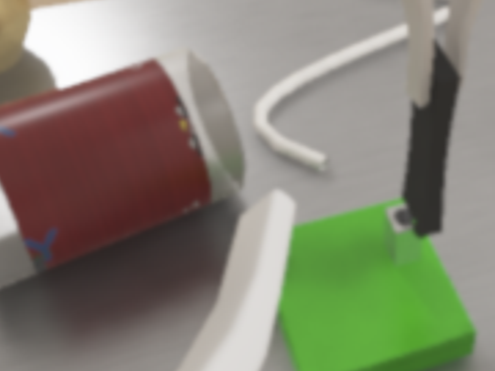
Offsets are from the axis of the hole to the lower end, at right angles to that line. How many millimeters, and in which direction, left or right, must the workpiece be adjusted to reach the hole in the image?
5.5 mm, left

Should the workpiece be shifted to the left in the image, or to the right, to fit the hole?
It should be shifted to the left.

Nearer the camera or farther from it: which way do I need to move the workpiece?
Farther from it.
